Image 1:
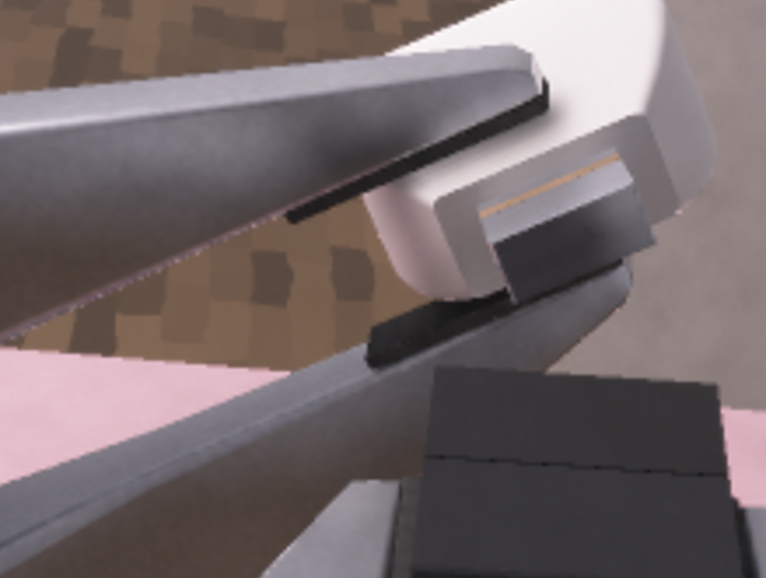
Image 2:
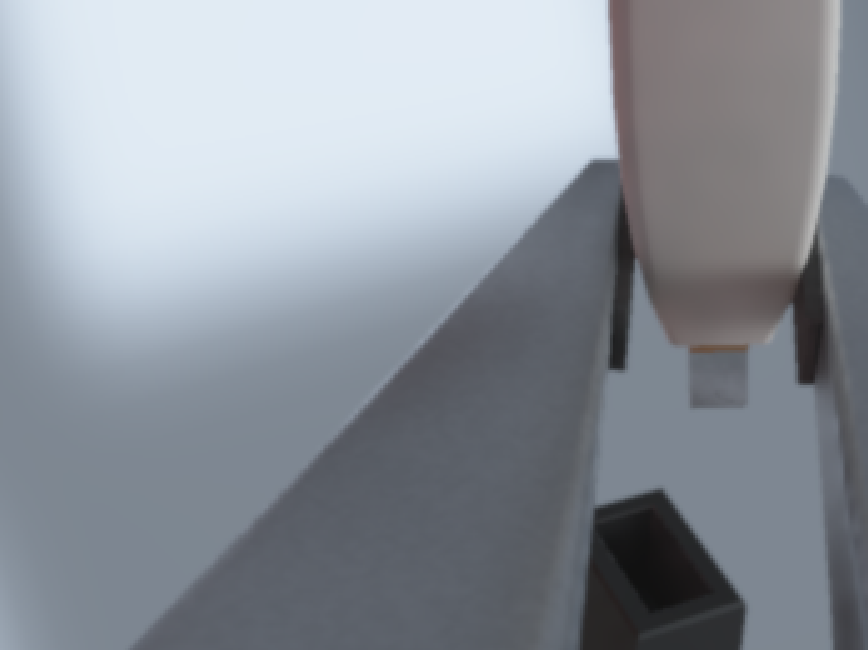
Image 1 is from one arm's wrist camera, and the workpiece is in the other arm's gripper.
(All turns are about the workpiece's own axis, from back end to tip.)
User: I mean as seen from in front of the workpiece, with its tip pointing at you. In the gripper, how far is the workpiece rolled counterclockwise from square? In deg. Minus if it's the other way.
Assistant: -3.5

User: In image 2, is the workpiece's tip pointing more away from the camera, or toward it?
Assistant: Away

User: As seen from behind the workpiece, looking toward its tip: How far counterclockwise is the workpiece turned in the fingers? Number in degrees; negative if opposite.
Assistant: 3.5

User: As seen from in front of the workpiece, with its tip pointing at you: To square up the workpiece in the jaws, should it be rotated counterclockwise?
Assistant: Yes

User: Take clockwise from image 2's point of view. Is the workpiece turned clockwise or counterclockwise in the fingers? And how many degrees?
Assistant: 3.5 degrees counterclockwise
